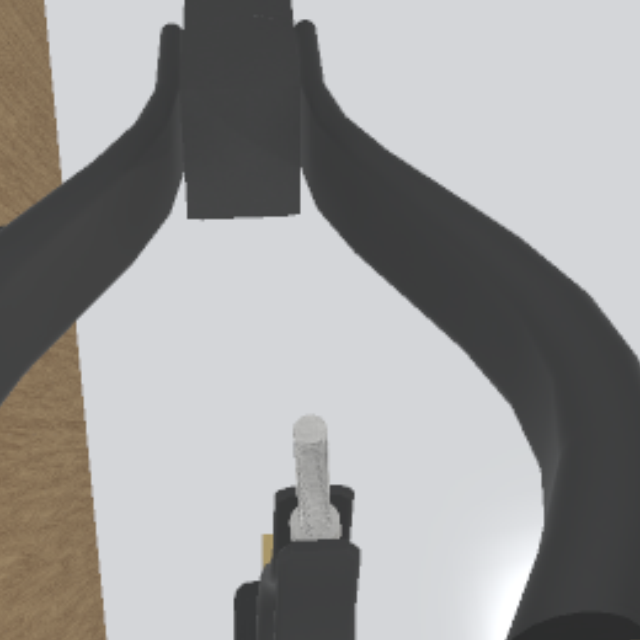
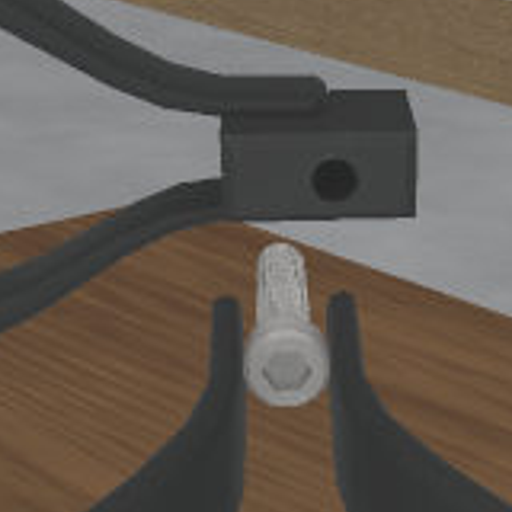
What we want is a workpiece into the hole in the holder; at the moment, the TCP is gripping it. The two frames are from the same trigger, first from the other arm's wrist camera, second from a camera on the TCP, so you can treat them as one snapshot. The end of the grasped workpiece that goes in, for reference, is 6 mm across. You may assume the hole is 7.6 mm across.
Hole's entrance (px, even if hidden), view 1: x=242, y=147
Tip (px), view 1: x=310, y=428
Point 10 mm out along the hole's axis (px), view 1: x=243, y=198
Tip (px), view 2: x=280, y=264
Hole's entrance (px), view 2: x=334, y=180
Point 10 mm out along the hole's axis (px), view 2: x=337, y=204
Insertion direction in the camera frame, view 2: [-0.11, -0.45, 0.88]
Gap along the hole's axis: 53 mm
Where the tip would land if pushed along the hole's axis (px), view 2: x=275, y=122
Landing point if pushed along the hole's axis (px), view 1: x=313, y=183
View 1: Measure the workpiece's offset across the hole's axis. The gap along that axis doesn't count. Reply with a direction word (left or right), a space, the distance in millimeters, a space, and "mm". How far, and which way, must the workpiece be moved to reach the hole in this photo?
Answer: left 11 mm
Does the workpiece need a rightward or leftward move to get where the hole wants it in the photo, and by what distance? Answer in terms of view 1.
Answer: Leftward, 11 mm
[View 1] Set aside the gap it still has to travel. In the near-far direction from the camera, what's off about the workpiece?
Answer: It's too near the camera.
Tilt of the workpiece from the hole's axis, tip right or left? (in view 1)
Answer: Left
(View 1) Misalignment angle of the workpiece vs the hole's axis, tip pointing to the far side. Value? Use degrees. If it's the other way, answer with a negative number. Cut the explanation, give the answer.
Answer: -1
